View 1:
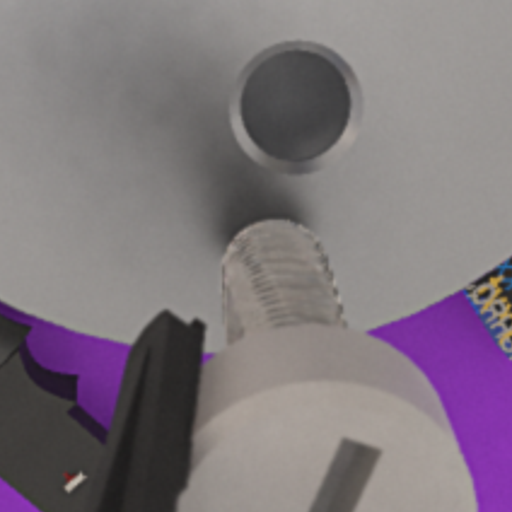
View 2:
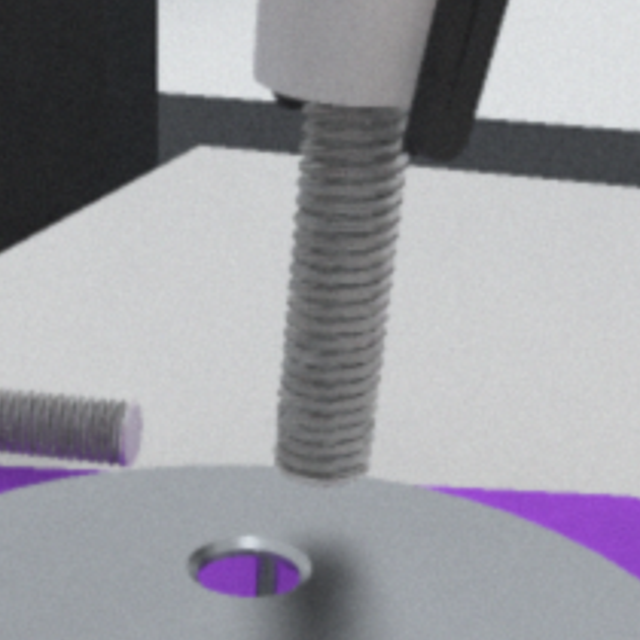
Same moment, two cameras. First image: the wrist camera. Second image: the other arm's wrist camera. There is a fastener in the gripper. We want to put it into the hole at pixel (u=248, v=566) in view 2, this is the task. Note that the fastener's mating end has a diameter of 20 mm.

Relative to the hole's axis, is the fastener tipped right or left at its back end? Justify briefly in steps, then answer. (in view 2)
Tip at (320, 465)
50 mm back along its center line: (346, 224)
If it were straight, that would be at (334, 219)
The difference has a component of 11.6 px right
At about 5.48 px/mm, that's 11.6 / 5.48 = 2.1 mm
Its back end leans asin(2.1 / 50) = 2° that way, so its tip points left
Final answer: Right
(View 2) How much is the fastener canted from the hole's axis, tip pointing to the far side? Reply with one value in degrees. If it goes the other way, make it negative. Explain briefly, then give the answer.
If it were straight, the fastener would be seen about 65° from end-on
It's seen about 62° from end-on
Its back end leans 65 - 62 = 3° to the near side, so its tip points to the far side
Final answer: 3
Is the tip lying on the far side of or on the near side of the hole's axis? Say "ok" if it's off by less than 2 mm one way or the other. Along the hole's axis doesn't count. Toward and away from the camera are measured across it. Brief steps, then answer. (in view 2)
View 2: tip at (320, 465), hole at (248, 566)
View 1: tip at (275, 270), hole at (297, 109)
Let g be the gap along the axis, d the offset away from view 2's camera, and s the offset to the right in view 2
s ≈ 13.3 mm
In view 2 it looks 20.8 mm out along the axis: 0.88 g + 0.48 d - 0.01 s = 20.8
In view 1 it looks 23.5 mm out along the axis: 0.27 g + 0.95 d - 0.14 s = 23.5
Solving: g = 10.9 mm, d = 23.6 mm
Final answer: Far side
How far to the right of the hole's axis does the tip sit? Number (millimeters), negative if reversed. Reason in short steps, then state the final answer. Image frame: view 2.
Tip at (320, 465), hole at (248, 566)
Gap along the axis ≈ 11.1 mm
Pushed straight in, it lands at (317, 514)
Its miss has a component of 66.5 px right
Scale that way ≈ 5.01 px/mm
Offset = 66.5 / 5.01 = 13.3 mm
Final answer: 13.3
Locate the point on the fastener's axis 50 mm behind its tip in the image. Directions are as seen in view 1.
(293, 380)
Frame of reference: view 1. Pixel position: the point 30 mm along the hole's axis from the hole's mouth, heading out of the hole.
(320, 156)
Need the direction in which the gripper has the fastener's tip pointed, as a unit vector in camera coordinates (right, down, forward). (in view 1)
[-0.10, -0.44, 0.89]
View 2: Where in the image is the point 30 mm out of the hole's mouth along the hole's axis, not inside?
(253, 423)
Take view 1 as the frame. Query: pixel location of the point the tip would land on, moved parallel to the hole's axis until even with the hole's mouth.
(268, 249)
